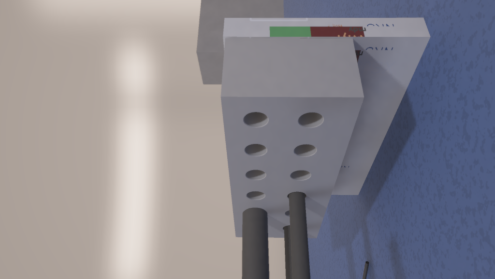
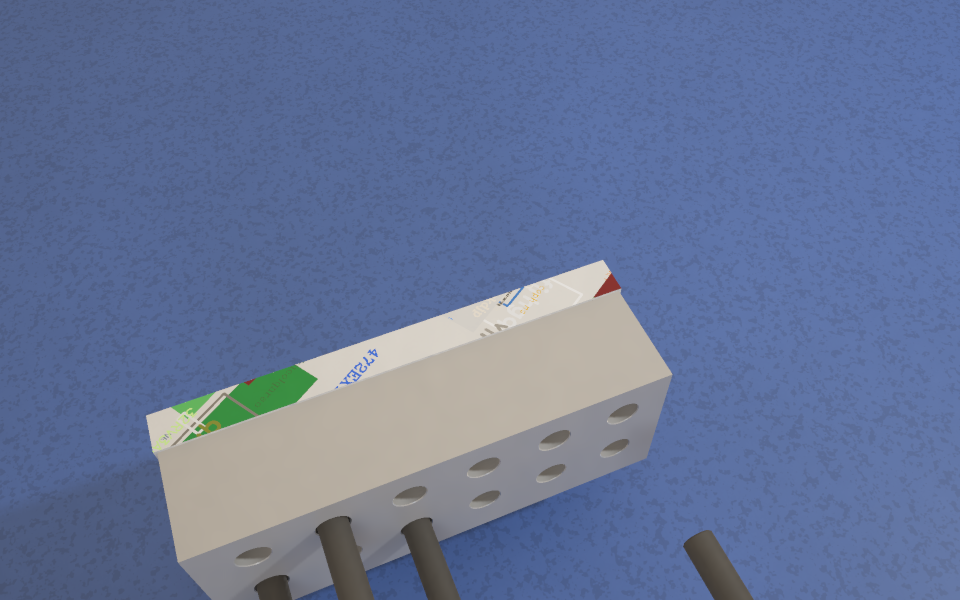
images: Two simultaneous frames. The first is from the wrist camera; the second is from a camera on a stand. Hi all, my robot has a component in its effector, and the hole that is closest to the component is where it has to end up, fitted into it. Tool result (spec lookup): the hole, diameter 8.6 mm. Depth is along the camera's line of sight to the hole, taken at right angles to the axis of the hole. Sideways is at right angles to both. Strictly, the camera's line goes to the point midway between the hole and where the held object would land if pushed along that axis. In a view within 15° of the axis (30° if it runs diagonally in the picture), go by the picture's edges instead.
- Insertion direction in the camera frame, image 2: [-0.38, -0.74, 0.56]
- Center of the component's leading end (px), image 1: [254, 212]
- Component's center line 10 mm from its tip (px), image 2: [720, 577]
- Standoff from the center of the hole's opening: 35.5 mm
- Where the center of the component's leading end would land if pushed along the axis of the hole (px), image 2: [624, 413]
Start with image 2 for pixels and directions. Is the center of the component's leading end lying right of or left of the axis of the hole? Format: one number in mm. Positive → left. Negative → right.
-0.3
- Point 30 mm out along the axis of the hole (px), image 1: [255, 196]
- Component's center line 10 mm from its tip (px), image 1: [255, 244]
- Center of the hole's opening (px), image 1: [255, 120]
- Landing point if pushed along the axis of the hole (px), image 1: [255, 119]
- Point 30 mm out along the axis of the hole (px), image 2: [683, 517]
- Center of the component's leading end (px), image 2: [696, 537]
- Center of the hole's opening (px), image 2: [623, 414]
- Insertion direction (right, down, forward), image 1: [0.02, -0.82, 0.57]
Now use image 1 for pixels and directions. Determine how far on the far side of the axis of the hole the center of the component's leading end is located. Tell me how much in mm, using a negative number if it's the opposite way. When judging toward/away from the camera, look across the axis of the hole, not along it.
-0.3
